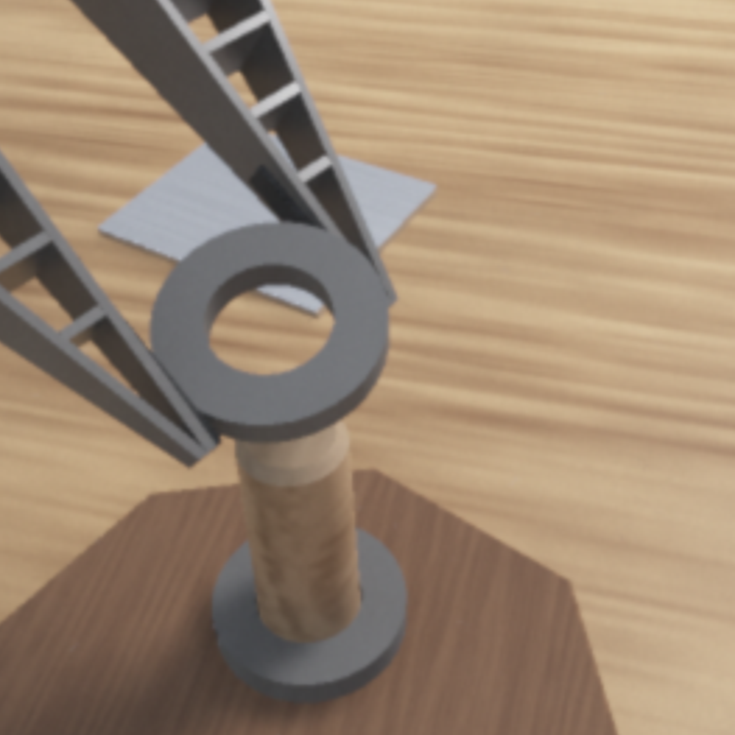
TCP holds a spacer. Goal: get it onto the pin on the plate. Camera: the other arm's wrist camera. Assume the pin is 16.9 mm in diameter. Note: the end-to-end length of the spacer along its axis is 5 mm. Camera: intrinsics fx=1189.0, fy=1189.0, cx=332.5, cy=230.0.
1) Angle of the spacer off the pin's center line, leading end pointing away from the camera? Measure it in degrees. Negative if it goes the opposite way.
16
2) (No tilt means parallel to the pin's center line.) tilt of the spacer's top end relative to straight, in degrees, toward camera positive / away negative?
+16°
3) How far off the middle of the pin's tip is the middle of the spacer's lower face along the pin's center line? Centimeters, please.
1.80 cm
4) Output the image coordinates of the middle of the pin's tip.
(290, 433)
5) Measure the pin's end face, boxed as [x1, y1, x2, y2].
[245, 401, 336, 468]
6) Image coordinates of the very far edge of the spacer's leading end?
(261, 245)
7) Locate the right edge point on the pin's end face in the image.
(335, 428)
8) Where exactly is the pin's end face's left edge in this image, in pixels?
(245, 439)
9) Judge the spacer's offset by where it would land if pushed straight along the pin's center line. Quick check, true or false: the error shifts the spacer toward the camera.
False
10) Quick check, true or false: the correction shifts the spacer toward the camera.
True
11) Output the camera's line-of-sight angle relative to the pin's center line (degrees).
44
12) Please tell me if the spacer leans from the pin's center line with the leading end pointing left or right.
Right
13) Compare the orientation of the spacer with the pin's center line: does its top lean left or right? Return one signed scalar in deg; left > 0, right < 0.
2
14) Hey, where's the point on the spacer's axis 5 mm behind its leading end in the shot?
(269, 318)
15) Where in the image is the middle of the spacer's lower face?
(272, 338)
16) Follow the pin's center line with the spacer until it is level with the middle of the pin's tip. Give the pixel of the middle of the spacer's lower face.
(283, 429)
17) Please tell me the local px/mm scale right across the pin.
6.9
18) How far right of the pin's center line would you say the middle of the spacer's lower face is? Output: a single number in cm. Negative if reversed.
-0.10
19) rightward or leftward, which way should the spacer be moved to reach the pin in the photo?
rightward
